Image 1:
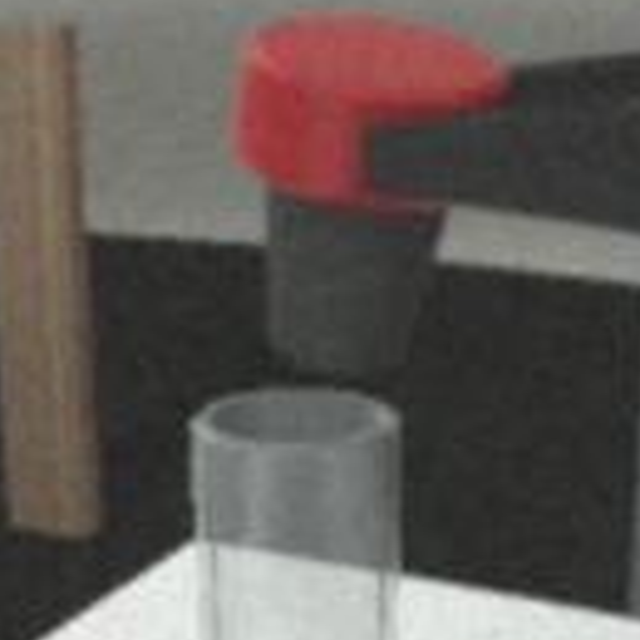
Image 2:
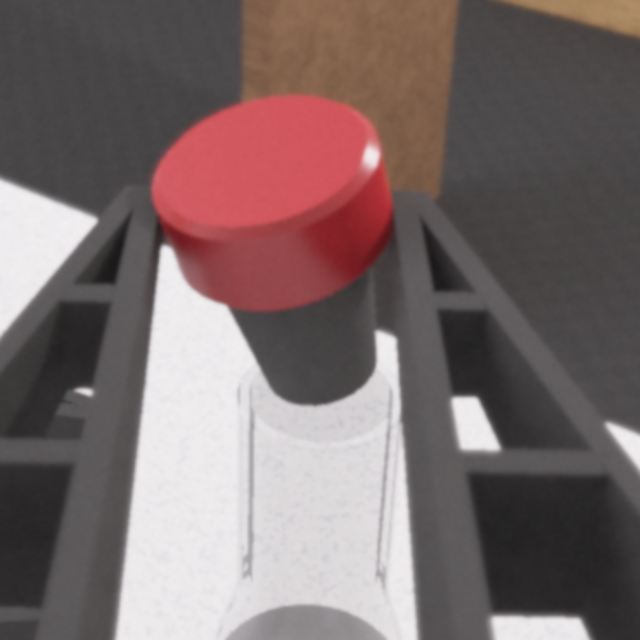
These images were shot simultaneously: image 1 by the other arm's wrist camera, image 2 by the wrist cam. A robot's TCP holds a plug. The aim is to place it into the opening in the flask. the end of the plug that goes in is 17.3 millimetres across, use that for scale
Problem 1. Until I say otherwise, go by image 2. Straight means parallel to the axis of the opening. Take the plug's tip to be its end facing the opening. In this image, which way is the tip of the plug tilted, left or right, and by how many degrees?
Right, 13 degrees
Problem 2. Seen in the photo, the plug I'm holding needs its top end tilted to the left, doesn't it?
No
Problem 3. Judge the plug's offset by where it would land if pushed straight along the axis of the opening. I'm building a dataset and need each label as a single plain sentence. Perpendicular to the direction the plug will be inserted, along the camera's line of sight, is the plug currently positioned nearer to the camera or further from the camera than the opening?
It is positioned nearer to the camera.
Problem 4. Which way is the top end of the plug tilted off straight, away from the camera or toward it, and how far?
Toward the camera, 6 degrees
